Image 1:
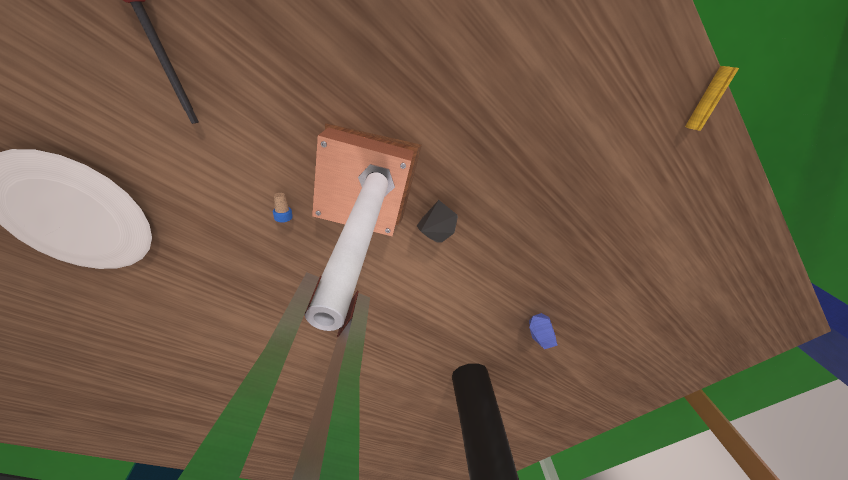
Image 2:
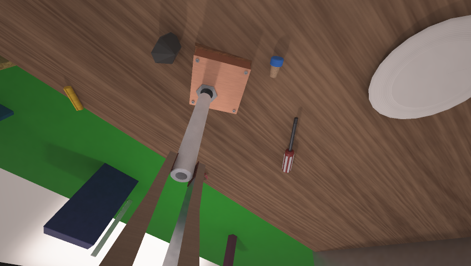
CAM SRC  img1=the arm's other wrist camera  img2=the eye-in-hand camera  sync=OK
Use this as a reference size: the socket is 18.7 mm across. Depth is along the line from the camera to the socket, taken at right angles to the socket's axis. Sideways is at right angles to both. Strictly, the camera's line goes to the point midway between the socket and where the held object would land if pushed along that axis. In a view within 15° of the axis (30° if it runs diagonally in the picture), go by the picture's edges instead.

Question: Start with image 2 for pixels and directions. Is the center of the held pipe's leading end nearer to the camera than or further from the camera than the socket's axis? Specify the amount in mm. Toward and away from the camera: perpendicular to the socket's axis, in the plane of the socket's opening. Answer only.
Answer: further, 3 mm

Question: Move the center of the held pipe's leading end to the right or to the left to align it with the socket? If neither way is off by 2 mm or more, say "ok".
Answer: ok

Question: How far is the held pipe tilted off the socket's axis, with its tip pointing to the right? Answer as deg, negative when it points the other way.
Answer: 1

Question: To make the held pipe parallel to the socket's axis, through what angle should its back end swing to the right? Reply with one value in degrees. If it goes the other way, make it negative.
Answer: 1

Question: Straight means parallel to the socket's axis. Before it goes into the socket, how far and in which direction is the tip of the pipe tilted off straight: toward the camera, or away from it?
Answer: 4° away from the camera

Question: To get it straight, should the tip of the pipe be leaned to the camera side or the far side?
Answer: Lean it 4° to the camera side.
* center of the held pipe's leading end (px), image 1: (376, 182)
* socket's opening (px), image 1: (376, 182)
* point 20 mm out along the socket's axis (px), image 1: (372, 192)
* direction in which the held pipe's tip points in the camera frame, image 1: [0.08, -0.61, 0.79]
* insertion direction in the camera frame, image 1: [0.07, -0.55, 0.83]
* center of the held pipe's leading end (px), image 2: (204, 98)
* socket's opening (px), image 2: (206, 94)
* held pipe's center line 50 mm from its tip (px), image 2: (199, 117)
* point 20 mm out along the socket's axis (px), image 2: (204, 101)
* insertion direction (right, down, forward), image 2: [0.02, -0.68, 0.73]
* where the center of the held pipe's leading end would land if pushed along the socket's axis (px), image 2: (205, 95)
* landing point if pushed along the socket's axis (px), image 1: (378, 179)
